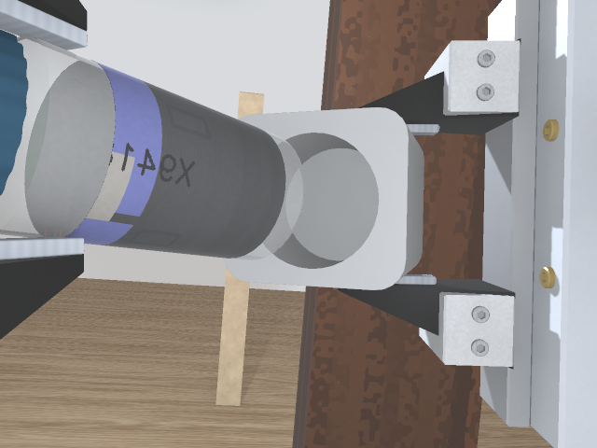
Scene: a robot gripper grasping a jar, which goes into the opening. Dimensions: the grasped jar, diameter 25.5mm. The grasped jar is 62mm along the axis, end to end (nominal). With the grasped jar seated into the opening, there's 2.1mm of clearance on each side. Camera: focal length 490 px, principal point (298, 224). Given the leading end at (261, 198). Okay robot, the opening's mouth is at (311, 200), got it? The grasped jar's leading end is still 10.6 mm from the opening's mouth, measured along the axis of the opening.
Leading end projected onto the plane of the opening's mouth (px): (280, 200)
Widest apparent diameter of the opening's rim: 136 px
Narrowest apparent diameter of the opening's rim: 129 px
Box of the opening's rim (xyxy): [249, 132, 378, 268]
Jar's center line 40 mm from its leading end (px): (65, 149)
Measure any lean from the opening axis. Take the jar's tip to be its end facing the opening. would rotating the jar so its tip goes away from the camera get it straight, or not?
yes
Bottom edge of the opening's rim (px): (302, 267)
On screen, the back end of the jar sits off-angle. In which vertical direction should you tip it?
Down
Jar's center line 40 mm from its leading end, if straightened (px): (134, 183)
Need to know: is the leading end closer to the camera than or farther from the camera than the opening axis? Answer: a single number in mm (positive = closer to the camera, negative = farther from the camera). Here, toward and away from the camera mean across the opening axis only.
-7.0
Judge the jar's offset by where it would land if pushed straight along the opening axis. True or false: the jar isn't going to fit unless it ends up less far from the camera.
True
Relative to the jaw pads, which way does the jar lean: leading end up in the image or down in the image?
Down
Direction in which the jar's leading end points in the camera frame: [0.63, 0.13, 0.77]
